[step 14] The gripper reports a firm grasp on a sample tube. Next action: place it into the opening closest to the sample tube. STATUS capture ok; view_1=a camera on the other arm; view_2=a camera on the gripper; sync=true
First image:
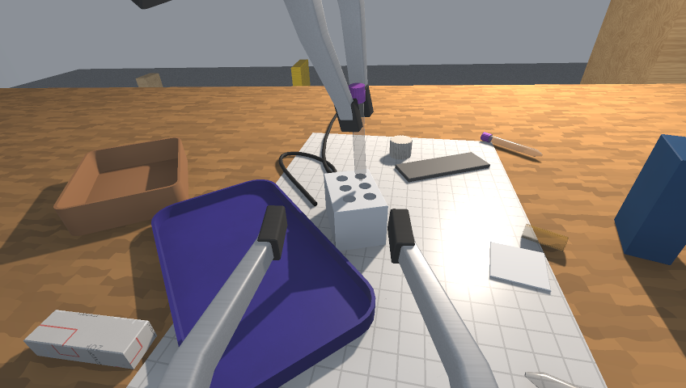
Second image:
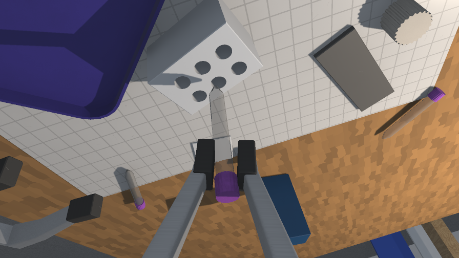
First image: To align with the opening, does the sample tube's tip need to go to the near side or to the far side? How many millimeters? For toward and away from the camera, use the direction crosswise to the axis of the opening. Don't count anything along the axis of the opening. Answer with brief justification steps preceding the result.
The first image: tip at (360, 180), opening at (364, 185)
The second image: tip at (215, 86), opening at (218, 82)
Let g be the gap along the axis, d the offset away from the first image's camera, and s the offset to the right in the first image
s ≈ -3.6 mm
In the first image it looks 4.6 mm out along the axis: 0.86 g + 0.52 d = 4.6
In the second image it looks -2.7 mm across the axis (right is positive): 0.98 d + 0.22 s = -2.7
Solving: g = 6.5 mm, d = -1.9 mm
=> Far side, 1.9 mm
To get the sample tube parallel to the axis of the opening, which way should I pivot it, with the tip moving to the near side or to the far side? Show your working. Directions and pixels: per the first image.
If it were straight, the sample tube would be seen about 60° from end-on
It's seen about 55° from end-on
Its tail end leans 60 - 55 = 5° to the near side, so its tip points to the far side
=> Near side
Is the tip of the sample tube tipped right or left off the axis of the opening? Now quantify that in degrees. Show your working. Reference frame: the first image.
Tip at (360, 180)
50 mm back along its center line: (358, 127)
If it were straight, that would be at (361, 125)
The difference has a component of 2.7 px left
At about 1.29 px/mm, that's 2.7 / 1.29 = 2.1 mm
Its tail end leans asin(2.1 / 50) = 2° that way, so its tip points right
=> Right, 2 degrees
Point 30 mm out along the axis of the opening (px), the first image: (365, 155)
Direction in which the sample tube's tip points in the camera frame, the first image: [0.08, 0.79, 0.60]
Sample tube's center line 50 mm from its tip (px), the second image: (222, 145)
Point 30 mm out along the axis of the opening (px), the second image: (226, 113)
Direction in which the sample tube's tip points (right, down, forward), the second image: [-0.10, -0.75, 0.65]
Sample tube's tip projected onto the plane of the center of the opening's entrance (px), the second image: (213, 80)
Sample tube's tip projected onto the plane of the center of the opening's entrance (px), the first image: (360, 187)
